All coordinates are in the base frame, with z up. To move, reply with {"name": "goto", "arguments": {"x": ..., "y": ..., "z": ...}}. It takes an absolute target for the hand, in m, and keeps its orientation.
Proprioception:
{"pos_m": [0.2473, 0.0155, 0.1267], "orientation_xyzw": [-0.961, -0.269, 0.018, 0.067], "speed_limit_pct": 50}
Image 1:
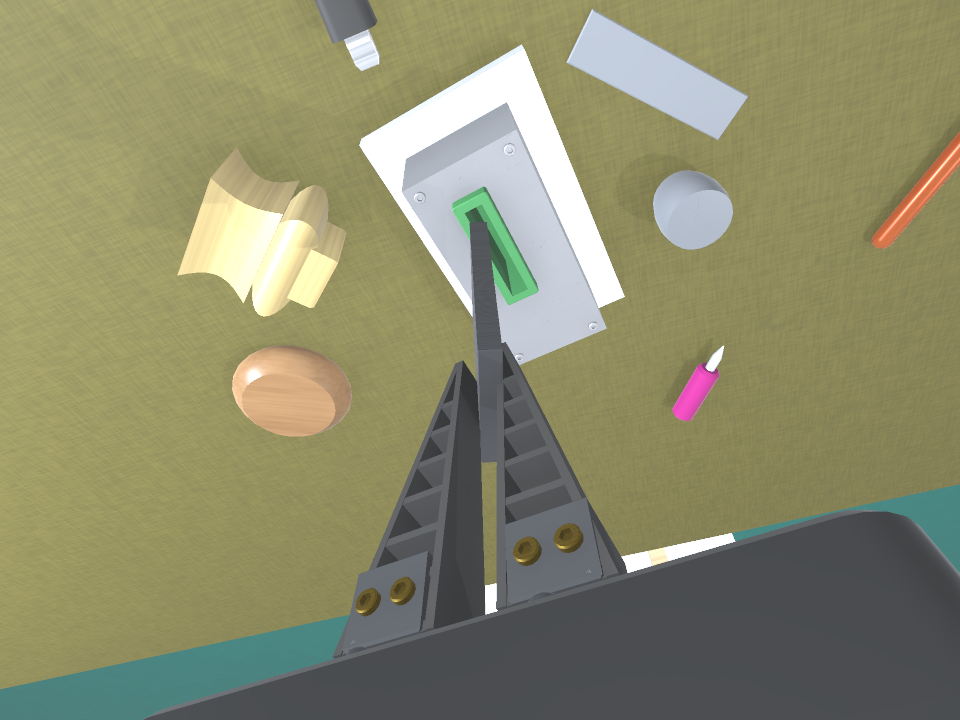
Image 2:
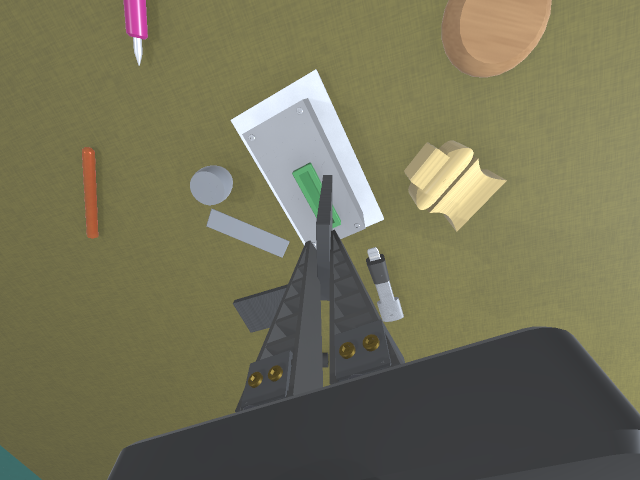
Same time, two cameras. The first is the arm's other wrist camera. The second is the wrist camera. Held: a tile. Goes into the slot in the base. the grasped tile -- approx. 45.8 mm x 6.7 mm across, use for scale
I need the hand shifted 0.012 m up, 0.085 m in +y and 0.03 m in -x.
{"name": "goto", "arguments": {"x": 0.2173, "y": 0.1005, "z": 0.1387}}
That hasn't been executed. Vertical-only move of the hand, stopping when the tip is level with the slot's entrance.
{"name": "goto", "arguments": {"x": 0.2473, "y": 0.0155, "z": 0.1119}}
